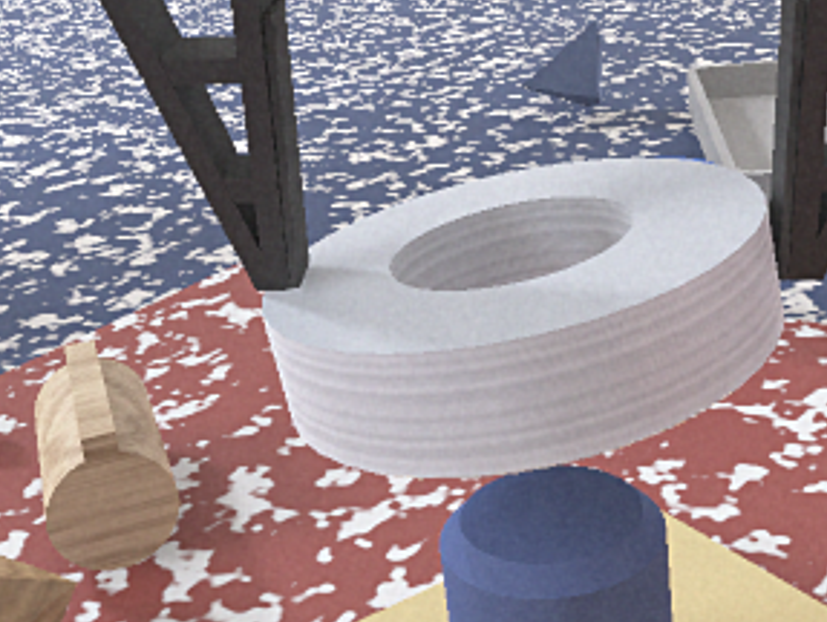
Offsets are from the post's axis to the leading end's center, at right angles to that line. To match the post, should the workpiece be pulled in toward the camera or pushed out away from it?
Pulled in
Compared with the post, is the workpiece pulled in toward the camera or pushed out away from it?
Pushed out
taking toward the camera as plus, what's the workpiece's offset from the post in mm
-4.6 mm
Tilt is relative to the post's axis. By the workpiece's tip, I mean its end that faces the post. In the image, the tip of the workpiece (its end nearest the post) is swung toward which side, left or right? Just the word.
right
